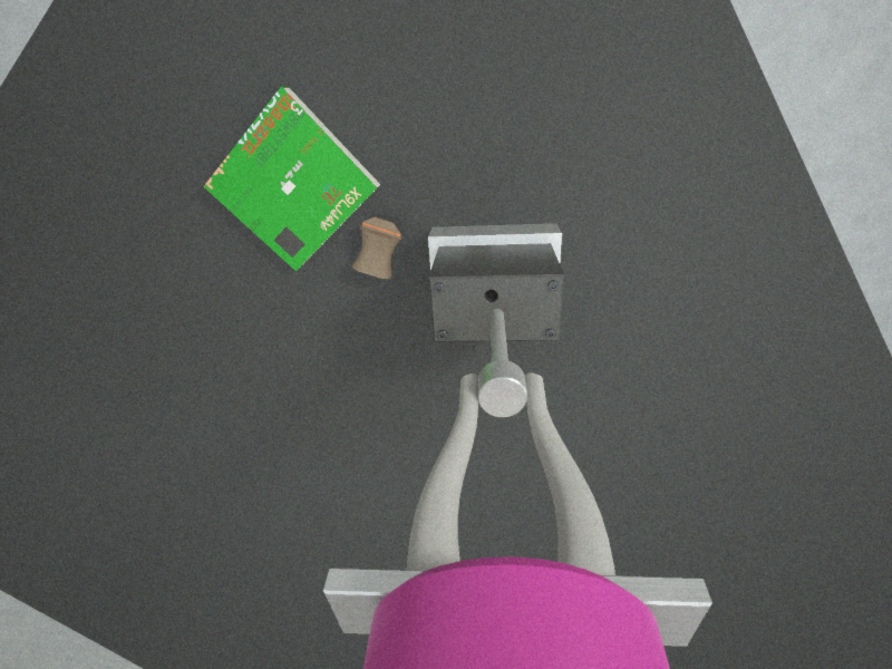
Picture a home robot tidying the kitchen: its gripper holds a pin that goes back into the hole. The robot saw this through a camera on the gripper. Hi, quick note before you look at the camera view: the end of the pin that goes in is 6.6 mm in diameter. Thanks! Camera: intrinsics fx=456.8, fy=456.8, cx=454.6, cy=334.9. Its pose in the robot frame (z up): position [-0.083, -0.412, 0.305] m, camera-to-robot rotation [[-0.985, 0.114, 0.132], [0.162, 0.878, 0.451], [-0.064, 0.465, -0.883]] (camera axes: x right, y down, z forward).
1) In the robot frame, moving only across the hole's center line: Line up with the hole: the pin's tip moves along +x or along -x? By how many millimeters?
2.6 mm +x
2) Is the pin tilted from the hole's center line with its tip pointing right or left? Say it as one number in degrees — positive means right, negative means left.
-1
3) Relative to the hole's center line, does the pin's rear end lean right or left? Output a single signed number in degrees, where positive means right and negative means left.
+1
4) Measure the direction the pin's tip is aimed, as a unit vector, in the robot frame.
[0.01, -0.01, -1.00]
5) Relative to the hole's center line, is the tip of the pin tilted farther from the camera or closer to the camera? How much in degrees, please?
0 deg
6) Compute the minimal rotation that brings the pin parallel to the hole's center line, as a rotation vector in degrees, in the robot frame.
[0, 1, 0]
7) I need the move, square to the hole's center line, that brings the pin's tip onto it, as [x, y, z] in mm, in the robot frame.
[2.6, -1.0, 0.0]
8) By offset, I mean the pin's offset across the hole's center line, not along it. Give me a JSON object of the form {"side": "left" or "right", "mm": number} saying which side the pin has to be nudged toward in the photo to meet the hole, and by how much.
{"side": "left", "mm": 2.7}
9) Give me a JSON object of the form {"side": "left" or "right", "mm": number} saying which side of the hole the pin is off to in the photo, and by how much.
{"side": "right", "mm": 2.7}
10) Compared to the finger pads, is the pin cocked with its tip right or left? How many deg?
1 deg left
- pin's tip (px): (496, 314)
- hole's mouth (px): (491, 296)
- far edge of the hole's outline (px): (491, 302)
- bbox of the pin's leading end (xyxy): [490, 308, 503, 320]
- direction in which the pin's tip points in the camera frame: [0.05, -0.47, 0.88]
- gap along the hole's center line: 21.8 mm
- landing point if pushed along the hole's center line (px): (496, 297)
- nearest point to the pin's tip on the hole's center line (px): (491, 313)
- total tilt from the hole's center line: 1 deg
